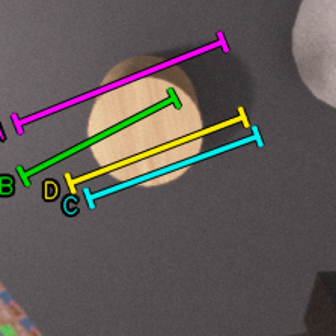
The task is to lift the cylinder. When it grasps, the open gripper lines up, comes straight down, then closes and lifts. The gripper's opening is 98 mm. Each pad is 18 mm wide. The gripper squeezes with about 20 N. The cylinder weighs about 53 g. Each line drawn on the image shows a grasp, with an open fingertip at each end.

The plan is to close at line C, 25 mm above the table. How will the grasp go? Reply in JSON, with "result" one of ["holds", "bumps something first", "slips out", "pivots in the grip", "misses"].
{"result": "slips out"}
